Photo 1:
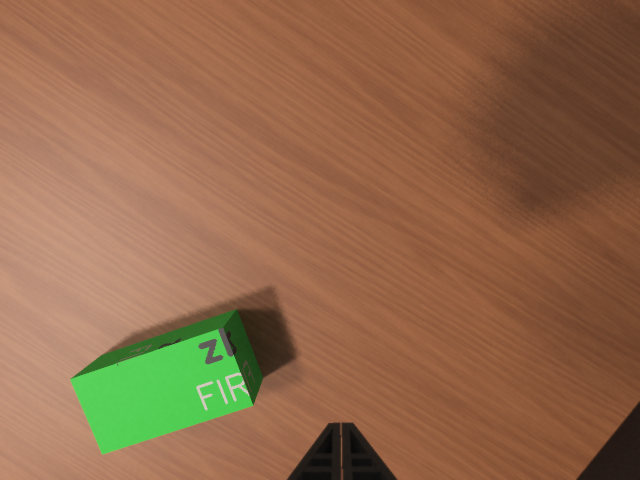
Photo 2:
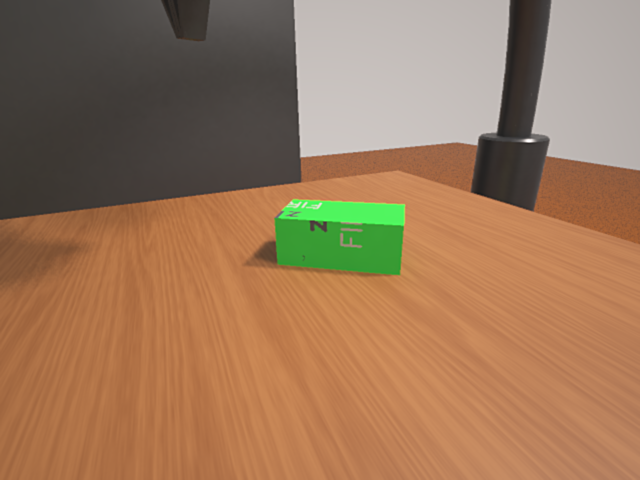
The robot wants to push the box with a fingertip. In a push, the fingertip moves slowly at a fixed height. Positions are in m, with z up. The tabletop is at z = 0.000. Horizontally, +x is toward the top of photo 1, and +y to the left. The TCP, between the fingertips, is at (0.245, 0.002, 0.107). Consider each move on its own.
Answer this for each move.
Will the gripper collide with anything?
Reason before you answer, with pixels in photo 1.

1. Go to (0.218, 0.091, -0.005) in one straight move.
Path of the gripper's tip: (341, 451) to (138, 367)
Height above the table: 0.107 m to -0.005 m
After 0.106 m, a finger hits the box at (162, 395).
Answer: Yes.

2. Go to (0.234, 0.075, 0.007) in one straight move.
Path of the gripper's tip: (341, 451) to (163, 342)
Height above the table: 0.107 m to 0.007 m
After 0.102 m, a finger hits the box at (180, 341).
Answer: Yes.
